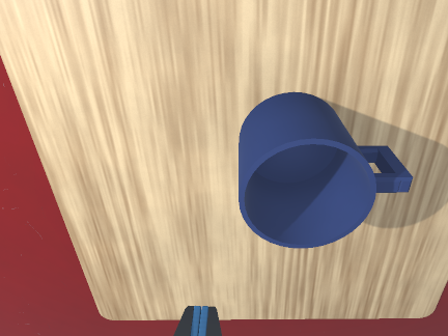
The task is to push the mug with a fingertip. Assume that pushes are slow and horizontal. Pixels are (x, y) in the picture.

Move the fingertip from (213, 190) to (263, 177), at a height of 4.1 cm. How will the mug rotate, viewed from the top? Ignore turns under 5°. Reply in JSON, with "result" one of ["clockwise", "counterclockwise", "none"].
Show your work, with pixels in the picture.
In the picture, it goes mostly right.
The center of mass is at (303, 161). Projected to the push's height, it's at (306, 168).
The push's line passes through the center of mass.
Pushing right, through the center of mass, slides it with almost no turn.
Answer: {"result": "none"}
